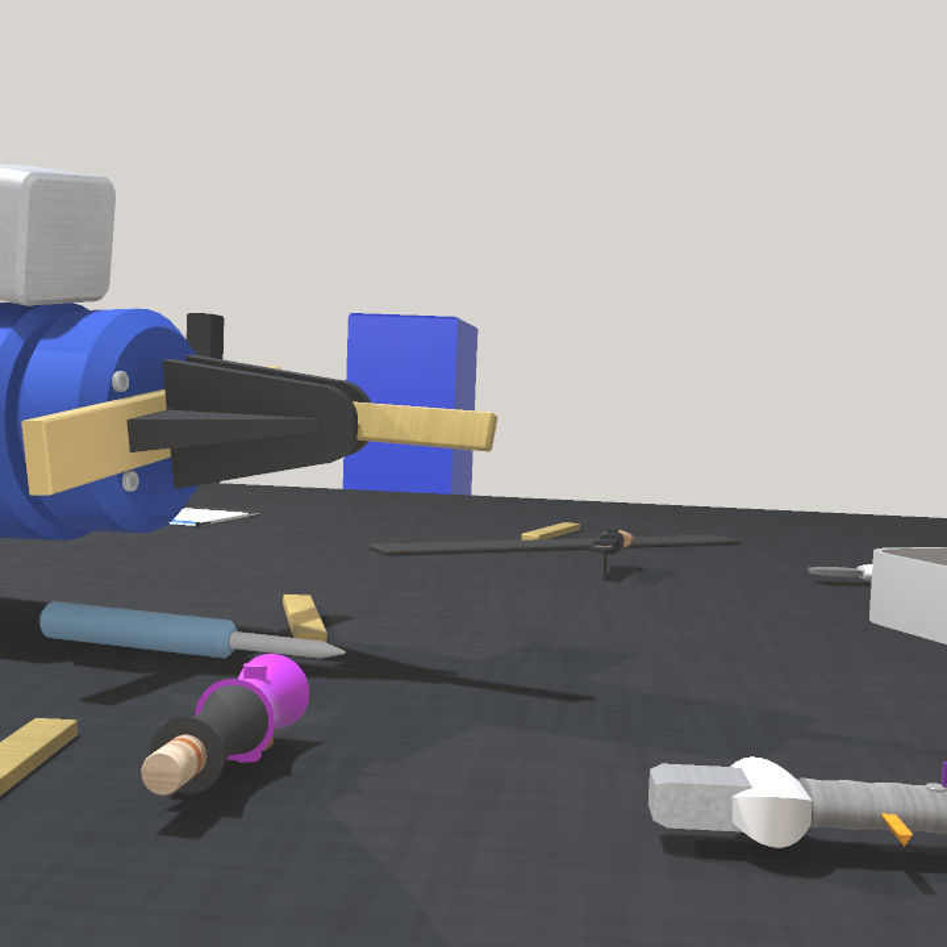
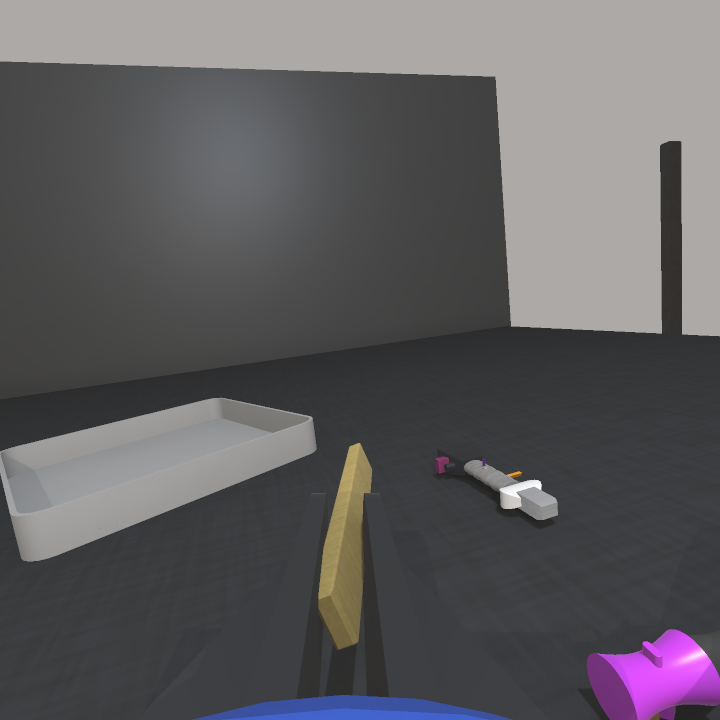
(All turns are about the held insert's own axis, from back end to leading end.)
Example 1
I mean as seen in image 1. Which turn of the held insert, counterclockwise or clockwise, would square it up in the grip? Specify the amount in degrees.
counterclockwise, 25°

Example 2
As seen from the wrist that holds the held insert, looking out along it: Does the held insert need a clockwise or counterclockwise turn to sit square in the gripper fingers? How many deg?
clockwise, 25°

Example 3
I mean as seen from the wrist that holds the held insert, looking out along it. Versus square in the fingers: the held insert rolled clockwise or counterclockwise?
counterclockwise

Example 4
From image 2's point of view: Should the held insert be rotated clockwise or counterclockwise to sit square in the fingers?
clockwise
